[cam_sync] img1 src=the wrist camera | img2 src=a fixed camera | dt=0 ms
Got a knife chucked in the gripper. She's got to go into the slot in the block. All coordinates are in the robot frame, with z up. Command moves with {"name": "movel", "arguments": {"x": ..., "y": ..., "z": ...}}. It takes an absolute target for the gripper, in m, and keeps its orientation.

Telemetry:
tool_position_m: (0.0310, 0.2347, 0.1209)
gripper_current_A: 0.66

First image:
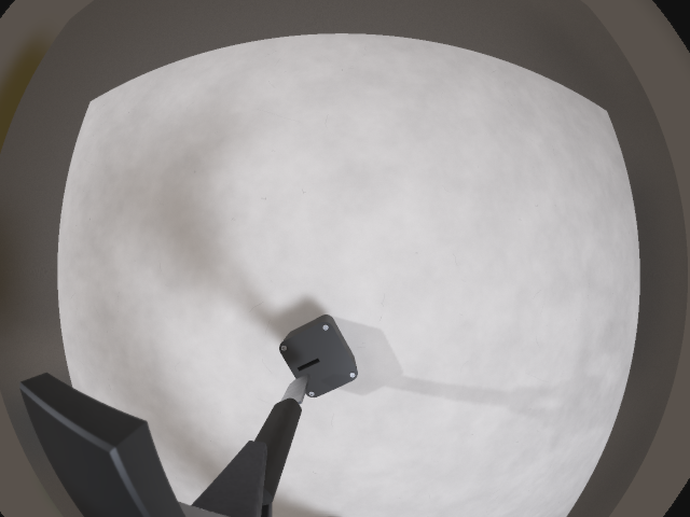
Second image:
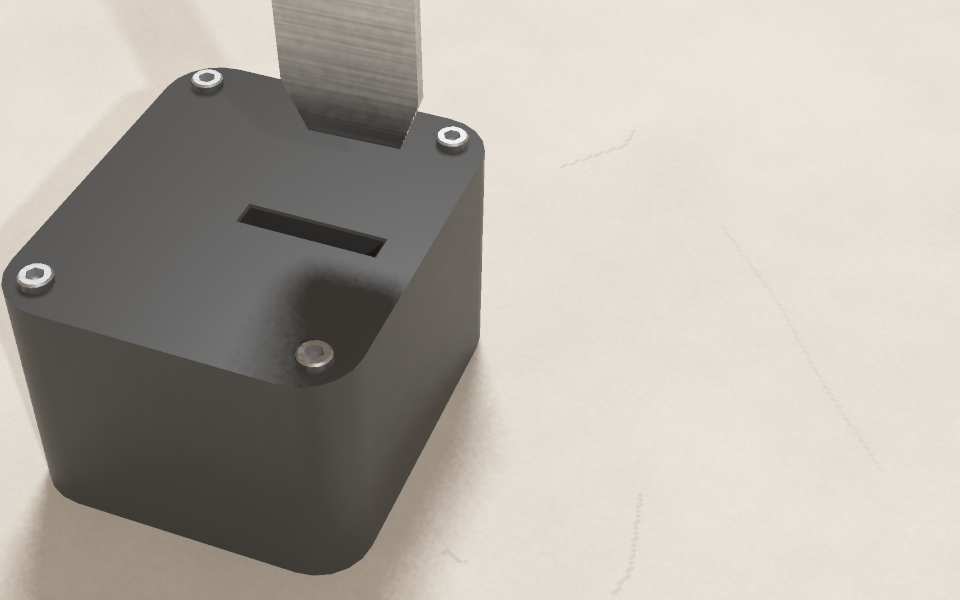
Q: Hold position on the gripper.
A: {"name": "movel", "arguments": {"x": 0.0310, "y": 0.2347, "z": 0.1209}}

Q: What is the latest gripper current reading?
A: 0.66 A
